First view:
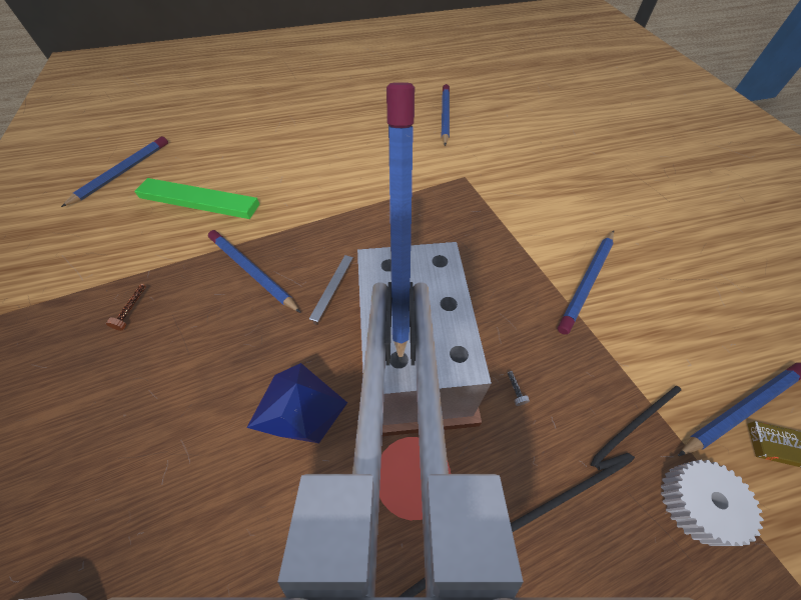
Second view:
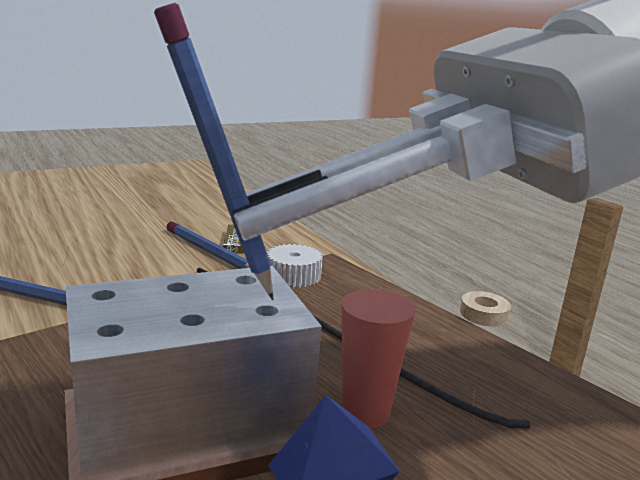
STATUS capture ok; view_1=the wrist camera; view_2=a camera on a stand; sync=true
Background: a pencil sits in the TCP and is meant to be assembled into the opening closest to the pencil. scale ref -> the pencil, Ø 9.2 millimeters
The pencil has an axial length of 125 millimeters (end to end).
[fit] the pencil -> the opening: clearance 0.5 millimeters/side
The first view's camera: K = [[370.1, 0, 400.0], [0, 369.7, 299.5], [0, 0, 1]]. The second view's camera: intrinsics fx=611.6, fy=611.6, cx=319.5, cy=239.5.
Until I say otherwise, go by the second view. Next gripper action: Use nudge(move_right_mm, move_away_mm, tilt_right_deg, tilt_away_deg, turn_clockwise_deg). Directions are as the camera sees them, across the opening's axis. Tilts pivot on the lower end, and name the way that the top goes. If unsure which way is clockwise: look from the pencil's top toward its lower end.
nudge(-2.4, -1.6, 20, 5, 0)
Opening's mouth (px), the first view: [398, 359]
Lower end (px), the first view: [400, 360]
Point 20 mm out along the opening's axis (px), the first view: [398, 342]
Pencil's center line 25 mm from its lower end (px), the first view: [400, 323]
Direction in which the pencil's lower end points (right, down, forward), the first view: [0.00, 0.81, 0.59]
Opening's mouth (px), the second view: [266, 310]
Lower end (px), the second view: [272, 299]
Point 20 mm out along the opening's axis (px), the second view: [268, 268]
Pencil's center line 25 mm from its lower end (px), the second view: [254, 250]
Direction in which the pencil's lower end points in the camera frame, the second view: [0.27, 0.86, 0.43]
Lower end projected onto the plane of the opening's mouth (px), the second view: [272, 309]
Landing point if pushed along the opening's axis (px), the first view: [400, 364]

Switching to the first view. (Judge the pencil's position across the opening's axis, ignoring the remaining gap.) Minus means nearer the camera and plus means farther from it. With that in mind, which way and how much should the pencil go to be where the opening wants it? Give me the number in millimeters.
+2.7 mm

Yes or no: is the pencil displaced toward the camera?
Yes
